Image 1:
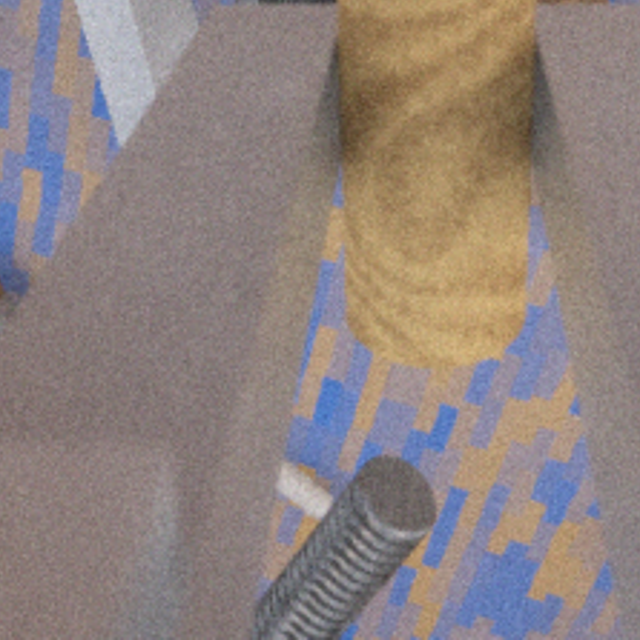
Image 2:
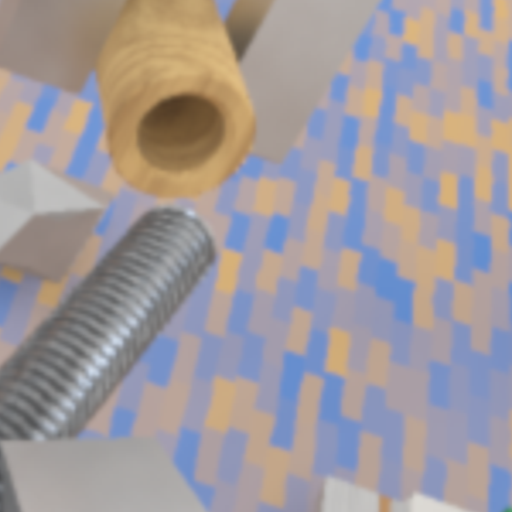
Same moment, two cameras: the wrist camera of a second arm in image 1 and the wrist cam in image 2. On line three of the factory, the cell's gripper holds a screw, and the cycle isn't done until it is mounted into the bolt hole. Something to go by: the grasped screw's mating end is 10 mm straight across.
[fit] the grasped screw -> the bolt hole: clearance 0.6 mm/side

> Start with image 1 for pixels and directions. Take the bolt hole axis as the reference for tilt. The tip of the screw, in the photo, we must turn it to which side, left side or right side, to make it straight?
left
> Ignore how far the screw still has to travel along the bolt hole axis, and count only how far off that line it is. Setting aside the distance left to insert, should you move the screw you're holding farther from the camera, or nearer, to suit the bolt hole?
Nearer
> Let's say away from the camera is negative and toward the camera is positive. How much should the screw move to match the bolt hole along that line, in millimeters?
+1 mm
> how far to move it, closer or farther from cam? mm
closer, 1 mm
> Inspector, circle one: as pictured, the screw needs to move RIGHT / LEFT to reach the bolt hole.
Right
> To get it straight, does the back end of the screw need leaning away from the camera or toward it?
Toward the camera
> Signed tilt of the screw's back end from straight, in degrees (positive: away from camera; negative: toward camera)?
+9°
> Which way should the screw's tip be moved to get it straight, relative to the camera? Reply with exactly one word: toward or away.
away
